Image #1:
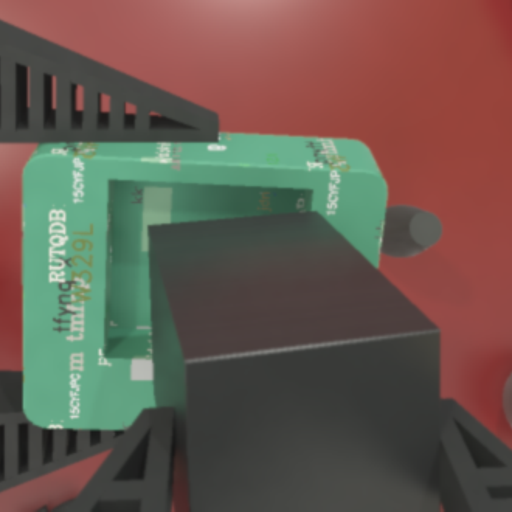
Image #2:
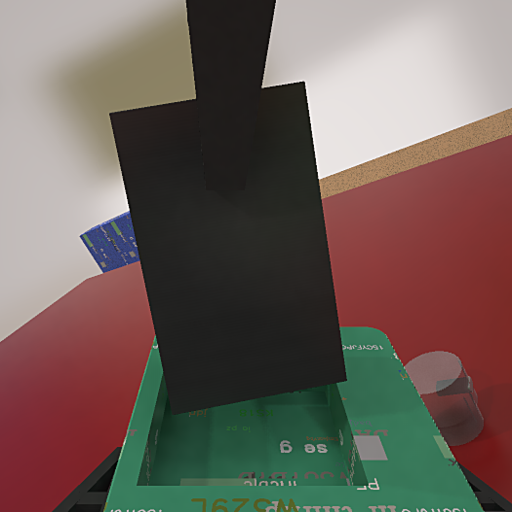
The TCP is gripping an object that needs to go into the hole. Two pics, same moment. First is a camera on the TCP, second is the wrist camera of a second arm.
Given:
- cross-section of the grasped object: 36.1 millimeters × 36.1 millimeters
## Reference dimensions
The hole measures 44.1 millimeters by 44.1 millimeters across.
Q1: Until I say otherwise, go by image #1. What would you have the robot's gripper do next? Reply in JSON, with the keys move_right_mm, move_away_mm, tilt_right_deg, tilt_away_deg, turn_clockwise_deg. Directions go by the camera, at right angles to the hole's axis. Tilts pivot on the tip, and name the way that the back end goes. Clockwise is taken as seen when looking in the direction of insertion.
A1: {"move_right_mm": -6.5, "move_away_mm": -1.0, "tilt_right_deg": -10, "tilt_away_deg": 10, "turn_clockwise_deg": 4}

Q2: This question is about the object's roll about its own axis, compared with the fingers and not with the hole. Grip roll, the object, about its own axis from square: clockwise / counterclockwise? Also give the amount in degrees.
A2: Counterclockwise, 1°

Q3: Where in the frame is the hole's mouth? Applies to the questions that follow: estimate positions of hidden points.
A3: (205, 275)

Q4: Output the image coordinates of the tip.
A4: (235, 300)

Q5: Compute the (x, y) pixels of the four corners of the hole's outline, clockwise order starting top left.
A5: (108, 179), (313, 189), (295, 364), (103, 358)

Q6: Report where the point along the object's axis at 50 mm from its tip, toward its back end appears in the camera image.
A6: (299, 429)

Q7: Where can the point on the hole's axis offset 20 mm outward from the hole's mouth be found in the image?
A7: (204, 329)

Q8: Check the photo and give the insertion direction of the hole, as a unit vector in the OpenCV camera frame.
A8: [-0.05, -0.27, 0.96]

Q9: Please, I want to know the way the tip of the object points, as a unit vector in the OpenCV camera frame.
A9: [-0.21, -0.09, 0.97]

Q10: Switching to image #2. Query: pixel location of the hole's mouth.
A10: (250, 408)

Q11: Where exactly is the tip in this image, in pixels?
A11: (252, 361)

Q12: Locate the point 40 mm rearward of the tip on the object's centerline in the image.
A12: (223, 196)

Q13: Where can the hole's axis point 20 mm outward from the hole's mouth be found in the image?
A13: (252, 332)

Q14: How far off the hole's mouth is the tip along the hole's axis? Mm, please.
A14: 8.5 mm

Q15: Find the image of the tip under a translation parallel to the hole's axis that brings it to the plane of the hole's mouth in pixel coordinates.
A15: (251, 390)

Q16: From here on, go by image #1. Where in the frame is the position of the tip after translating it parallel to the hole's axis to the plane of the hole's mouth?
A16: (234, 279)

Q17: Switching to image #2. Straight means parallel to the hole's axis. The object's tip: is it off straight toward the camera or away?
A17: Toward, by 9°.
